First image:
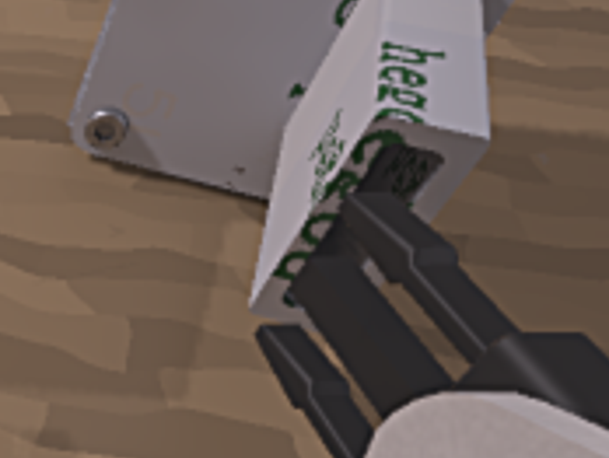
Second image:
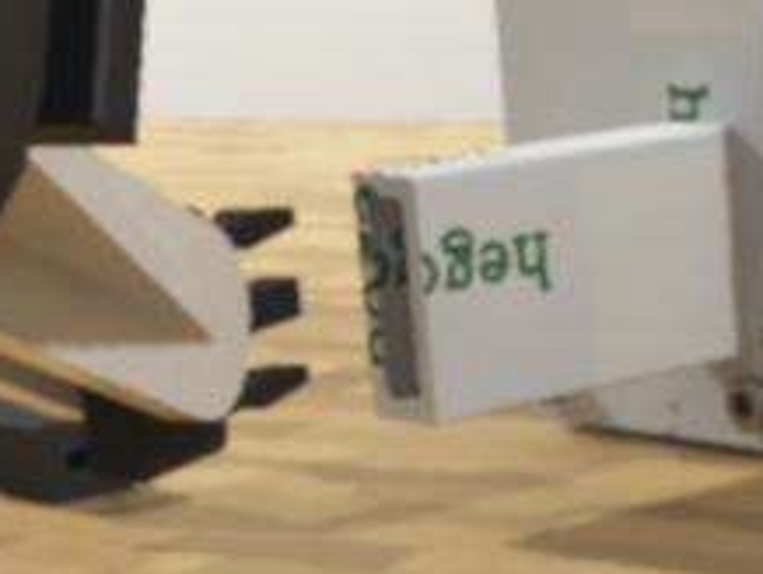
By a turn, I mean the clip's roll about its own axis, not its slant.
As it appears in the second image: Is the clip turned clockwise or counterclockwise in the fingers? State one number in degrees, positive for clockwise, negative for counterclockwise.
0.0
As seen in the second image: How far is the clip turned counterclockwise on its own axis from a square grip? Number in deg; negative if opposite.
0.0
